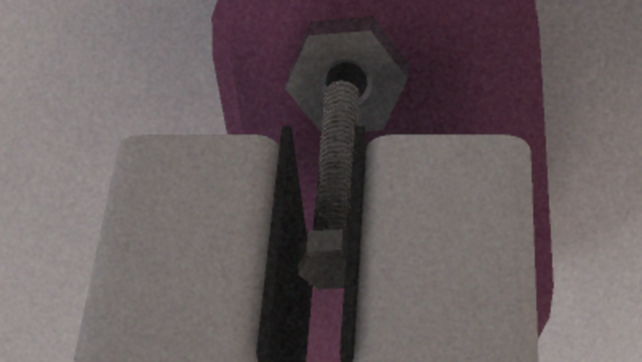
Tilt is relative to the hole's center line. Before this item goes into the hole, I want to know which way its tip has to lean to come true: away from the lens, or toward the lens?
Away from the lens
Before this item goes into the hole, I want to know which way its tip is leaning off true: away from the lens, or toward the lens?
Toward the lens
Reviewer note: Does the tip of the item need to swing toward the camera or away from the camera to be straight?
The tip needs to swing 21° away from the camera.
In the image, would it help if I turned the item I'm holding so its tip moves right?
Yes
